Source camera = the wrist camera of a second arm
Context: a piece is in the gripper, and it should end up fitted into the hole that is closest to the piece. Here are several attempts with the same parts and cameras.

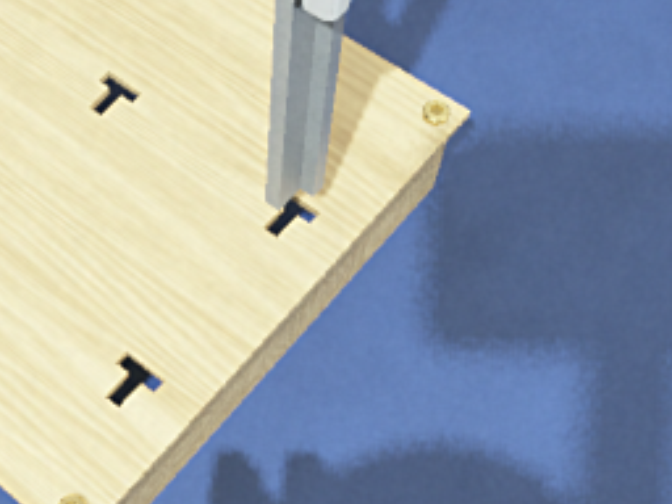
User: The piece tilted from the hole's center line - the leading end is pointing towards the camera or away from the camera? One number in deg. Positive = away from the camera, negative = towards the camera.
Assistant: 0

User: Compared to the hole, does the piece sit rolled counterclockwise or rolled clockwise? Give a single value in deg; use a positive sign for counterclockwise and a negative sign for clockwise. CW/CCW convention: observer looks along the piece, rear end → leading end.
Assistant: 0

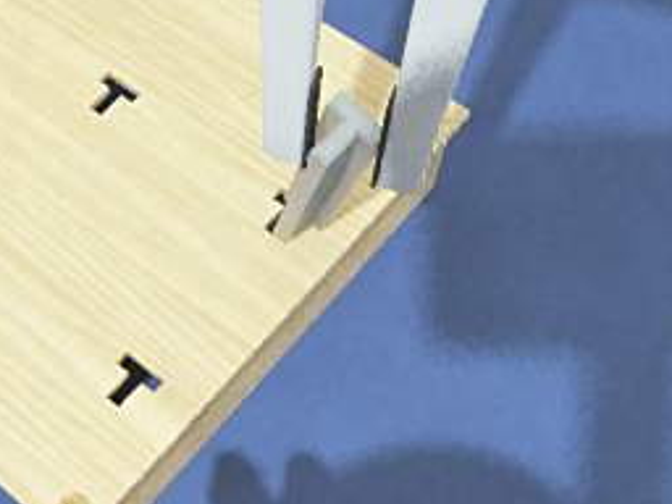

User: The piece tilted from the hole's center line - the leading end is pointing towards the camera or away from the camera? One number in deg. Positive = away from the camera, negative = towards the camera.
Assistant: 20

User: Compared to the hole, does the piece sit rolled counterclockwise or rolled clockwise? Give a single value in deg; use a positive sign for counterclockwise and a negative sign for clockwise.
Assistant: -4

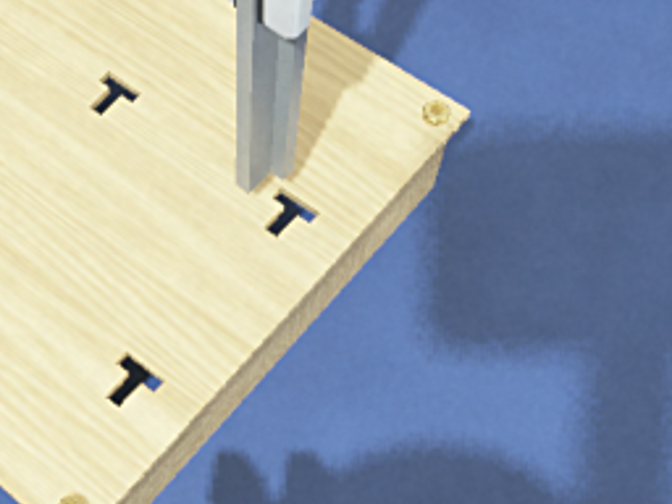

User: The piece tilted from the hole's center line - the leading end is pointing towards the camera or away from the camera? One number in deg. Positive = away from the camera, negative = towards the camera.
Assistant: 6

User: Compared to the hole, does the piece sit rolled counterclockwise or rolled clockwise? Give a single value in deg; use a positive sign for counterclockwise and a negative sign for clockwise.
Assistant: -2

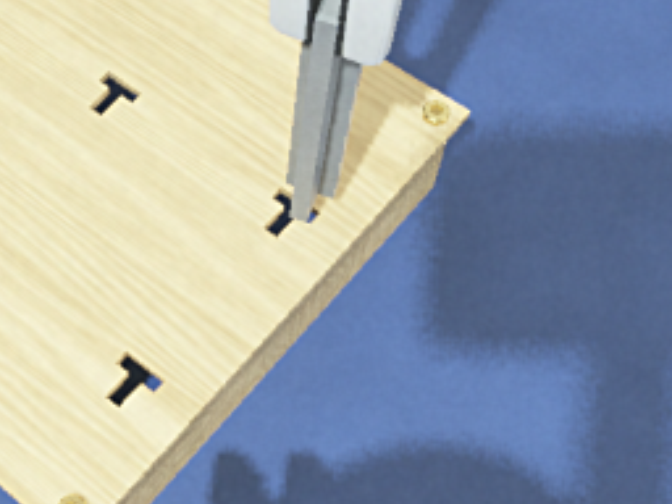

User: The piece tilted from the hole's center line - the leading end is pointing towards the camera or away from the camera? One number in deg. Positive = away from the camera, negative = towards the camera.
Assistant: 6

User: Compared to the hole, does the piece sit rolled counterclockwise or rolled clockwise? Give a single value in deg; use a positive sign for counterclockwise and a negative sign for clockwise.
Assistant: 19

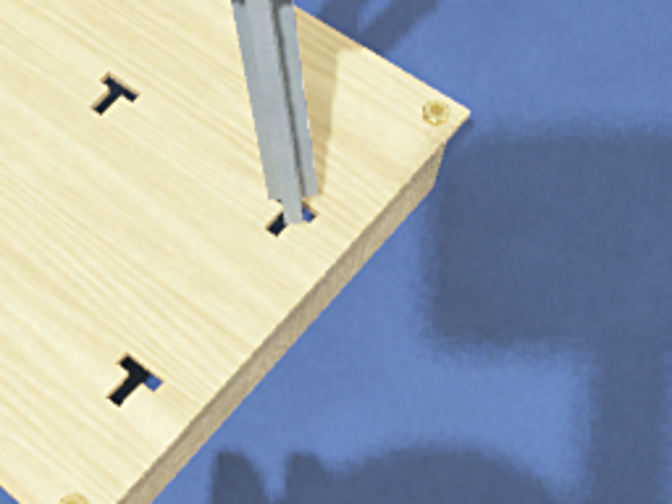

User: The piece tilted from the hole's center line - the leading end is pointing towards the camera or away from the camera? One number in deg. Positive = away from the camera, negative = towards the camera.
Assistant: -6

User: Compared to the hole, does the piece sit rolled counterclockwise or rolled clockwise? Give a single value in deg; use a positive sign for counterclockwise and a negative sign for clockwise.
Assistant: 40

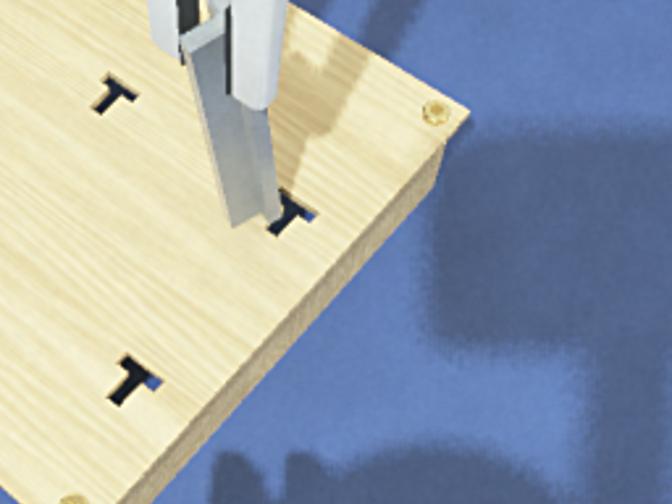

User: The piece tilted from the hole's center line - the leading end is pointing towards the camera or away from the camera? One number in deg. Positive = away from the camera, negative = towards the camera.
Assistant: 7

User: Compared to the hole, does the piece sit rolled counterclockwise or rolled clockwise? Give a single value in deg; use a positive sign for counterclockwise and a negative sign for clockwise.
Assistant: -20

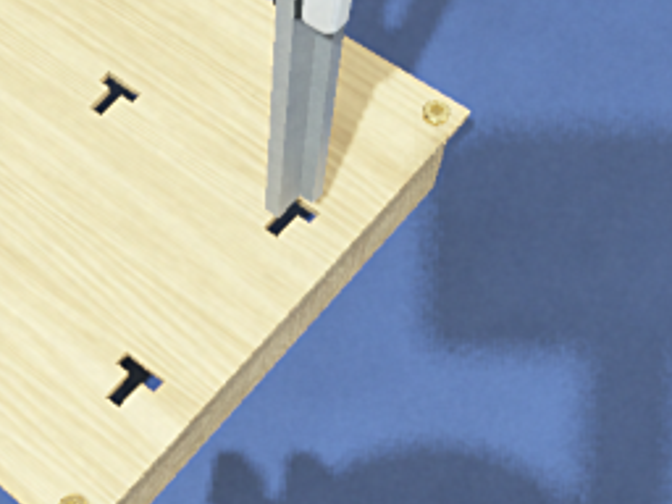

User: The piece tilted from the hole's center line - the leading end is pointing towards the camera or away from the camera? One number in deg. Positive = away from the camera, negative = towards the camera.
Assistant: 0

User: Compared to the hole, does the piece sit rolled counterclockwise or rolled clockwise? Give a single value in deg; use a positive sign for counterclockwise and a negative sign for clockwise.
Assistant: 0

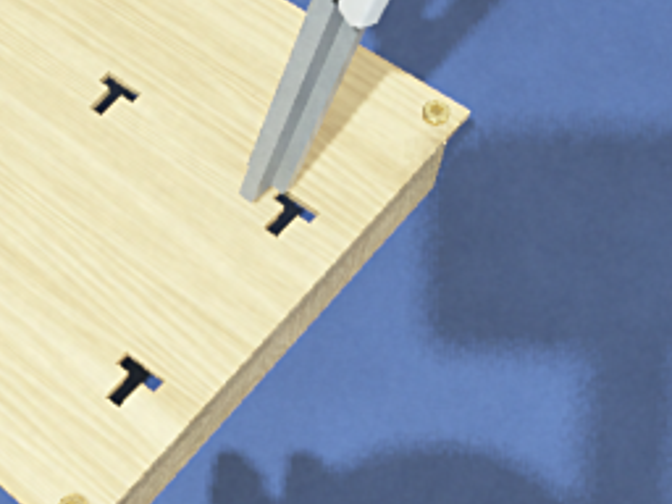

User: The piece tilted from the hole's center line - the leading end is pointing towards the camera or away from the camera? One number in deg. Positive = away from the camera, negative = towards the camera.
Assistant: -3

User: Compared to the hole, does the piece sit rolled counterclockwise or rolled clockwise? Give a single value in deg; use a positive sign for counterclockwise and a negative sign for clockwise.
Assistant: 0
